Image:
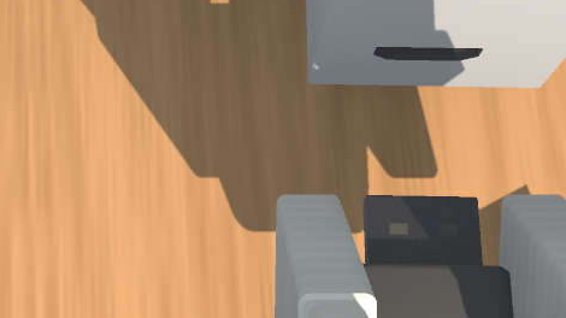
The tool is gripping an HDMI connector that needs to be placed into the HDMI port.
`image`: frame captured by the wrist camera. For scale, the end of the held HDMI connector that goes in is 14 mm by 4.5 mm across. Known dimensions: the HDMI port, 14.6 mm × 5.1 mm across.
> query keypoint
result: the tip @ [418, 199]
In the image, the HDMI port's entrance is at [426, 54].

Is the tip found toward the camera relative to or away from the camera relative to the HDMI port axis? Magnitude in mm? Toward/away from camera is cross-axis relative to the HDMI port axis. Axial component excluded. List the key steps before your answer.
Tip at [418, 199], HDMI port at [426, 54]
Gap along the axis ≈ 21.7 mm
Pushed straight in, it lands at [409, 39]
Its miss has a component of 15.2 px toward the camera
Scale that way ≈ 2.57 px/mm
Offset = 15.2 / 2.57 = 5.9 mm
So: Toward, 5.9 mm
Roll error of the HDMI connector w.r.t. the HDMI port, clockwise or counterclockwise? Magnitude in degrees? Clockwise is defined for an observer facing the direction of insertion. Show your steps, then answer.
Across its tip, its midline runs from [363, 198] to [473, 200]
Matched to the HDMI port, that would run from [363, 198] to [473, 200]
So it's rolled about 0°
So: 0°
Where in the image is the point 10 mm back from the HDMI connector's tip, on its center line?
[422, 279]
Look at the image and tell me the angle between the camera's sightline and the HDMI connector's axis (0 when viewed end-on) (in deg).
77°
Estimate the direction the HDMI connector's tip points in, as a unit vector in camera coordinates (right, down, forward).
[0.02, -0.92, 0.39]
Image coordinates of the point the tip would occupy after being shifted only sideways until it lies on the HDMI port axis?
[436, 209]
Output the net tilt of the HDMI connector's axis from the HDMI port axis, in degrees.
0°
